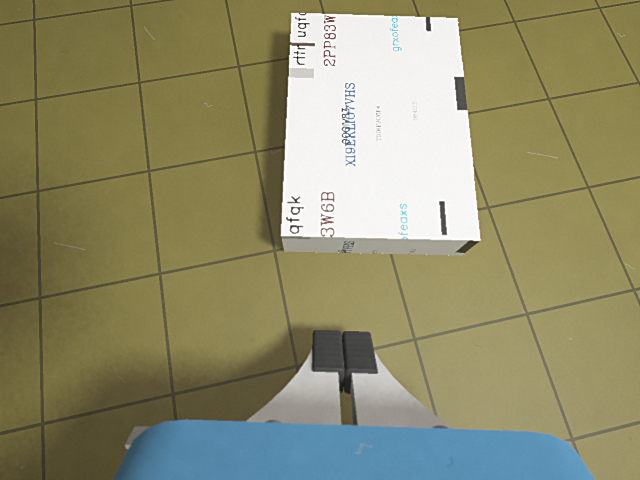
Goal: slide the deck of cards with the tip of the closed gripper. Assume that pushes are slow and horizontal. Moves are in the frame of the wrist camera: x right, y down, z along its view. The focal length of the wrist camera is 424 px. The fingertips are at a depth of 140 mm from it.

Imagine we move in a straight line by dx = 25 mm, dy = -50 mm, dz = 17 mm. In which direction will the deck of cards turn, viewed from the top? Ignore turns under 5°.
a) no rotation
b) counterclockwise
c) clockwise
b
